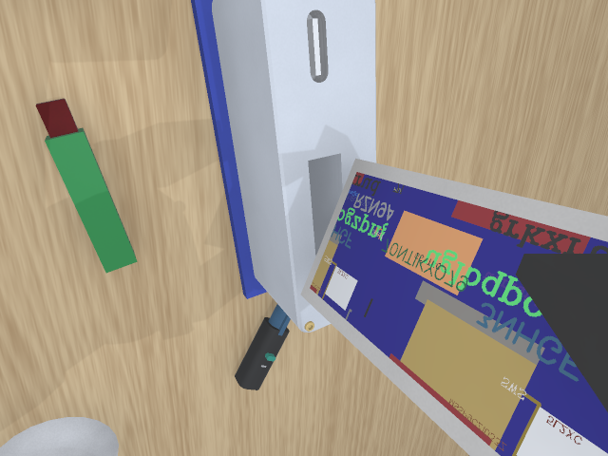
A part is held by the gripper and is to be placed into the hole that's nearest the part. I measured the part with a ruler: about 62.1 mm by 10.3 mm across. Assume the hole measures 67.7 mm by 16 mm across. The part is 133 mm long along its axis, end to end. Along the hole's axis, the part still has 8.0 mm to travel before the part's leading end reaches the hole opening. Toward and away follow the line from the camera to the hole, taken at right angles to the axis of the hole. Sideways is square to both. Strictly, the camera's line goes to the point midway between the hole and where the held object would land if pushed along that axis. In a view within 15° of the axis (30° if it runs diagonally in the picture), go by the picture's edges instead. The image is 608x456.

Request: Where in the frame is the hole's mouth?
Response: x=329, y=230

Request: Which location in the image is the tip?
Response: x=336, y=230

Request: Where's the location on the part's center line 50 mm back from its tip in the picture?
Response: x=418, y=275

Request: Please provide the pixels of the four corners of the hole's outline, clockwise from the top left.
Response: x=308, y=160, x=340, y=153, x=346, y=287, x=319, y=298

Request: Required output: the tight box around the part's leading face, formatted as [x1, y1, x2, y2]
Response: [301, 160, 370, 296]

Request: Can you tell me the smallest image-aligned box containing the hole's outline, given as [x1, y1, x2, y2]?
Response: [308, 153, 346, 298]

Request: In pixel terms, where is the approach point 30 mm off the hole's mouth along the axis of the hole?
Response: x=370, y=256

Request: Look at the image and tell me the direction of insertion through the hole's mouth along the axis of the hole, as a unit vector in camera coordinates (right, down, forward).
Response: [-0.48, -0.33, 0.81]

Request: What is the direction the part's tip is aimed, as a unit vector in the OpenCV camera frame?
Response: [-0.46, -0.28, 0.84]

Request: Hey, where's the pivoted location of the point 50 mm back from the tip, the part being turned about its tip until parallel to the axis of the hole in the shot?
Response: x=419, y=282

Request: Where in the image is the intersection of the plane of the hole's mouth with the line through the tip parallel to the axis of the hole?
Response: x=326, y=224

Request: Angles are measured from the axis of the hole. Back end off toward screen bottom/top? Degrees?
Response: Toward screen top, 2°

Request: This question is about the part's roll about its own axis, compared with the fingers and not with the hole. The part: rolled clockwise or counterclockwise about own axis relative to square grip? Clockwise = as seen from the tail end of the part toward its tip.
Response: Clockwise

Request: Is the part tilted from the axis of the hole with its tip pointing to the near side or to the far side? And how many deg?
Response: Far side, 3°

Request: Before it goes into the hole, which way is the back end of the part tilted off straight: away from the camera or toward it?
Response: The back end is tilted 3° toward the camera.

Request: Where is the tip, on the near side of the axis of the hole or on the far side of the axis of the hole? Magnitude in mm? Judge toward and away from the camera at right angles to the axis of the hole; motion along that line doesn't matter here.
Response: Near side, 3.3 mm

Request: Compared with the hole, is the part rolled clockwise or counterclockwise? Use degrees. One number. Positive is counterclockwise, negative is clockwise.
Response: -31

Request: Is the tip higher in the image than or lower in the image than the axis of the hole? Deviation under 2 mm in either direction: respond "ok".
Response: ok
